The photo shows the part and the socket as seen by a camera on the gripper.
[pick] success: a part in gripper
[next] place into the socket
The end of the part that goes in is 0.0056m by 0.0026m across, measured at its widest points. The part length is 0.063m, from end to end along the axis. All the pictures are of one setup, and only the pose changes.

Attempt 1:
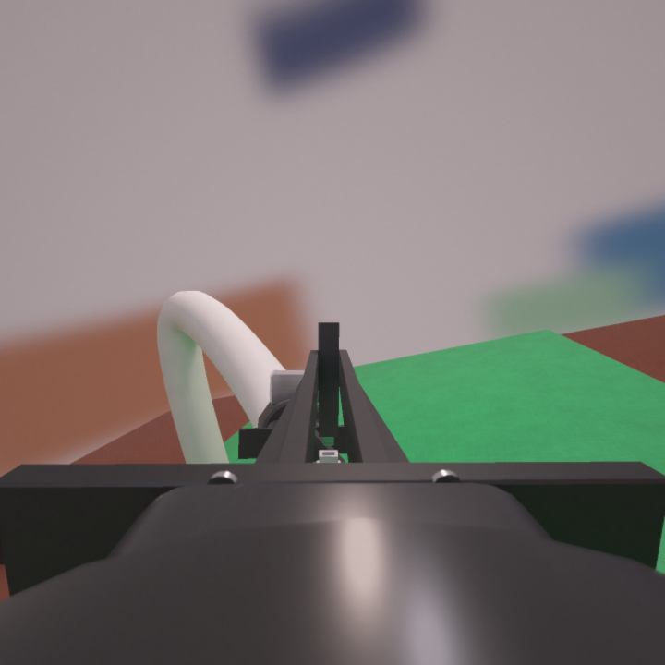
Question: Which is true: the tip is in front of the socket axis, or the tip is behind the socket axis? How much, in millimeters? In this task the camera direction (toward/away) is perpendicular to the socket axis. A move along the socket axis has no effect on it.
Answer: 0 mm

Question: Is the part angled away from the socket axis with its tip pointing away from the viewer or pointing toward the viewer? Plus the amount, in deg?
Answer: 0 deg

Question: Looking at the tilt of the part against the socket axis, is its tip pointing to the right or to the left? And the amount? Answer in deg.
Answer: 0 deg
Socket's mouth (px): (328, 453)

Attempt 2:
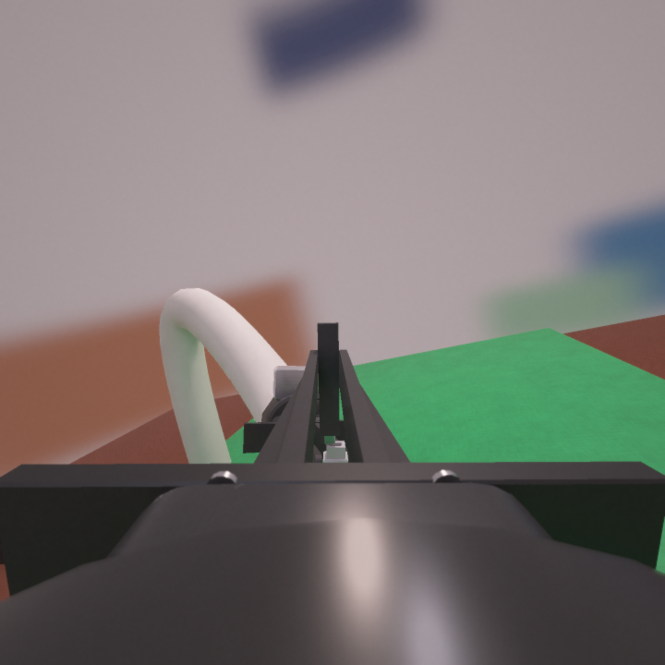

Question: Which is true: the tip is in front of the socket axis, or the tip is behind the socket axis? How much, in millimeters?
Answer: 0 mm

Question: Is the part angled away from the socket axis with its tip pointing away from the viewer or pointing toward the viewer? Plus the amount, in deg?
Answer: 2 deg away

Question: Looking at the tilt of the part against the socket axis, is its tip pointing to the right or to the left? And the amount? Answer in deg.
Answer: 1 deg right
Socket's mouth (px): (335, 444)

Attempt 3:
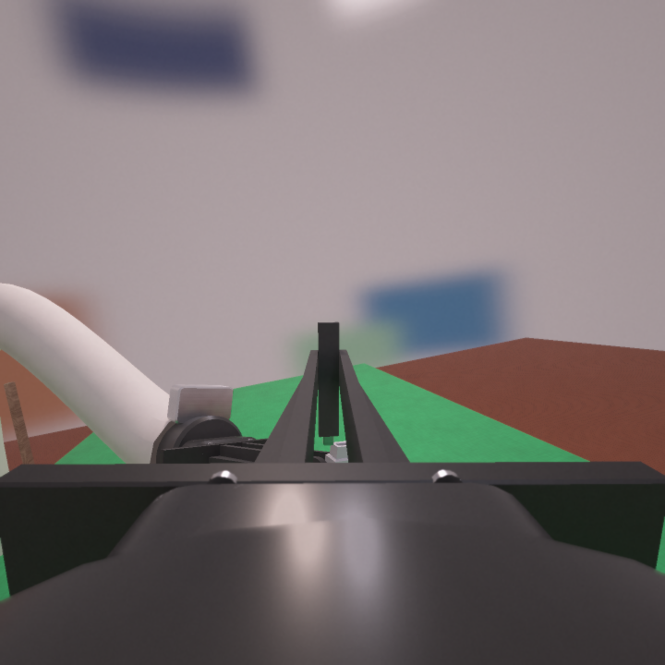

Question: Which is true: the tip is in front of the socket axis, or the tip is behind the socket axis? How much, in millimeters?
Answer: 5 mm in front

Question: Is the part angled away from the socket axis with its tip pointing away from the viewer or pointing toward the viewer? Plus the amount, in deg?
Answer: 8 deg away

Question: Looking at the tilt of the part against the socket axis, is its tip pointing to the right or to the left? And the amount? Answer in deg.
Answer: 6 deg right
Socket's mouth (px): (341, 444)
